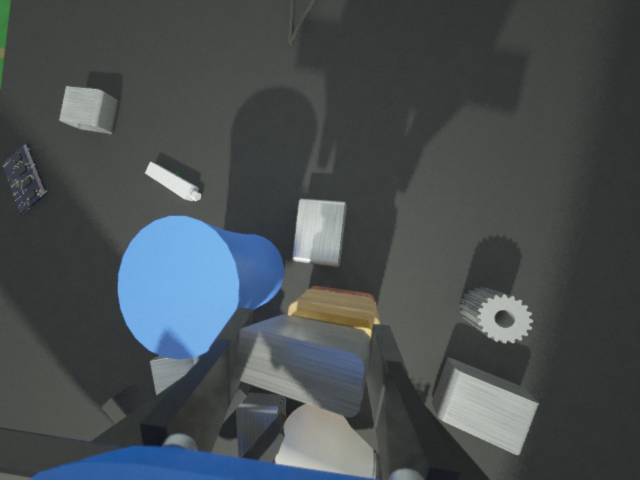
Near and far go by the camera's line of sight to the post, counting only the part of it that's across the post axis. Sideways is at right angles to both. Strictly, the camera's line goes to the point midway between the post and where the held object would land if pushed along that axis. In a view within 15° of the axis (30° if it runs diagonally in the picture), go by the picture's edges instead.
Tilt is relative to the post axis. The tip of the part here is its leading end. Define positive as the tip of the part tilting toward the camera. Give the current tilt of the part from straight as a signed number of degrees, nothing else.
-5
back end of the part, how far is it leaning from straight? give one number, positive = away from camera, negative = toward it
-5°
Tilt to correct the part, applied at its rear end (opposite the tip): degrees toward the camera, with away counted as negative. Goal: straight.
-5°
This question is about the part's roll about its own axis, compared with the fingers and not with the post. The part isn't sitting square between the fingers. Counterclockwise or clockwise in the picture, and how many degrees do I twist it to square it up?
Counterclockwise, 2°
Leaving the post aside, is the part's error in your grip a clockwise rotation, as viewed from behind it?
Yes
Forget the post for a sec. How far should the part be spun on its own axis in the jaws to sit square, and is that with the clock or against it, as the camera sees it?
2 degrees against the clock
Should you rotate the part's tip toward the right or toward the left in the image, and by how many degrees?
Toward the left, 8°
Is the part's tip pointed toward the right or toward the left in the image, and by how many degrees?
Toward the right, 8°
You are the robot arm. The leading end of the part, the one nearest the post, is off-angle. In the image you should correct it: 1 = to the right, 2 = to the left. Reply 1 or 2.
2
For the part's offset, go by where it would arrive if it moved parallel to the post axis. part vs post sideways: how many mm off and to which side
2.0 mm, left
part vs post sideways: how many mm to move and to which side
2.0 mm, right
